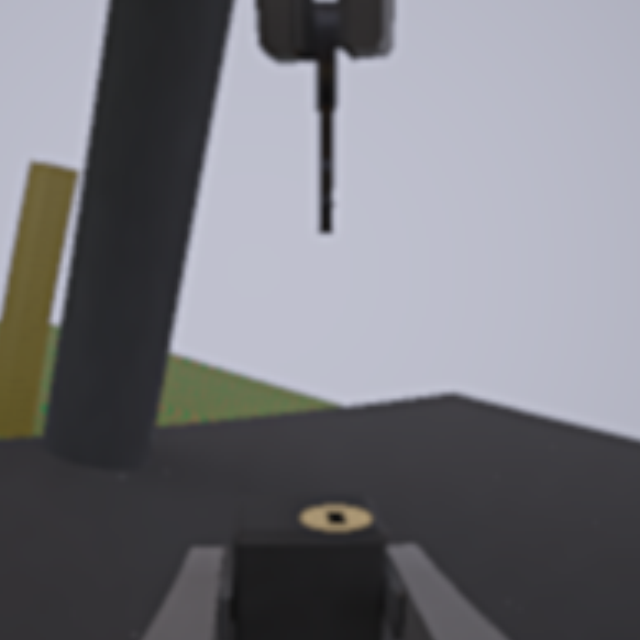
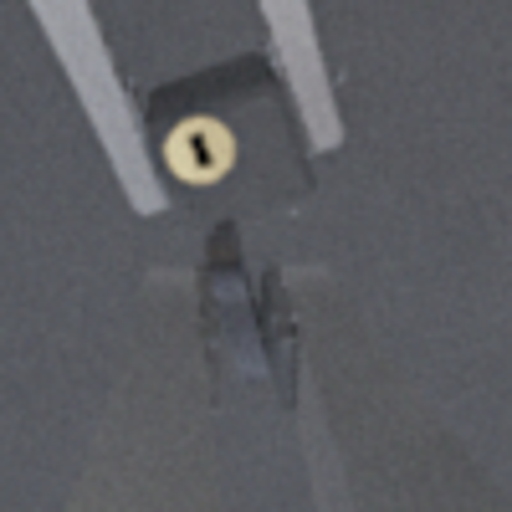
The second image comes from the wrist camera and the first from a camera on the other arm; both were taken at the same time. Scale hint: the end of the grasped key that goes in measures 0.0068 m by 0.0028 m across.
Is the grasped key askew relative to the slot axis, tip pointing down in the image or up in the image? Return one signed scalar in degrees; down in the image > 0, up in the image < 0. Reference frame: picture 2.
0
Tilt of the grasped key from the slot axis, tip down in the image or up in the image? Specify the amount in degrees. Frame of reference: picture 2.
0 degrees
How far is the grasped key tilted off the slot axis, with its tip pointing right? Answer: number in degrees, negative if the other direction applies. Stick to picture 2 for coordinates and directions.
1
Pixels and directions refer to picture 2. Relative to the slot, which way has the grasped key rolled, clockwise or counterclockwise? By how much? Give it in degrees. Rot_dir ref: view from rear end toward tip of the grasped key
Hard to tell from this view: somewhere between 19 degrees clockwise and 17 degrees counterclockwise. I'd look again from closer, or from another side.
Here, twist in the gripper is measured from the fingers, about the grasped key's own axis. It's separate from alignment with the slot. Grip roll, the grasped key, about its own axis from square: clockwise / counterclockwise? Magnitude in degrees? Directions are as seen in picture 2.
Unclear from this view: probably between 13 degrees clockwise and 23 degrees counterclockwise. I'd look again from closer, or from another side.
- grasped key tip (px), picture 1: (325, 234)
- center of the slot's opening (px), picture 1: (336, 517)
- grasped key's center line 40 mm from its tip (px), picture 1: (326, 11)
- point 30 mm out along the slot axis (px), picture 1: (339, 354)
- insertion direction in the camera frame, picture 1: [0.00, 1.00, 0.03]
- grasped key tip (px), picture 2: (228, 230)
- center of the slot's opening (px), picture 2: (200, 150)
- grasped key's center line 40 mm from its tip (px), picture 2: (242, 329)
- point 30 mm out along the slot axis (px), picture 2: (206, 193)
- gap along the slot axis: 50.8 mm
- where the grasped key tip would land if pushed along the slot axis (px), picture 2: (213, 149)
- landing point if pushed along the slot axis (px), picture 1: (322, 516)
